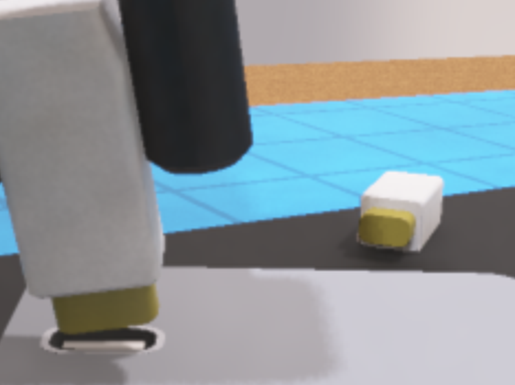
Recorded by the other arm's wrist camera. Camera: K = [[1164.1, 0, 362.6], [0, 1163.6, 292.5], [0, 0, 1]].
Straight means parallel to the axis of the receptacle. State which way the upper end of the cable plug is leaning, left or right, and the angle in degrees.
Left, 9.6 degrees
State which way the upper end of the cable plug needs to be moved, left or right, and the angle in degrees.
Right, 9.6 degrees
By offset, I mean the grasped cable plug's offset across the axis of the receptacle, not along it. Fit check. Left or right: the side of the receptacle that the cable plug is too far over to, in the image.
Right
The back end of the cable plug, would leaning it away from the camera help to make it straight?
Yes
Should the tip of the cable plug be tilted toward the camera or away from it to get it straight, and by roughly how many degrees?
Toward the camera, 6.8°
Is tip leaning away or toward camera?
away
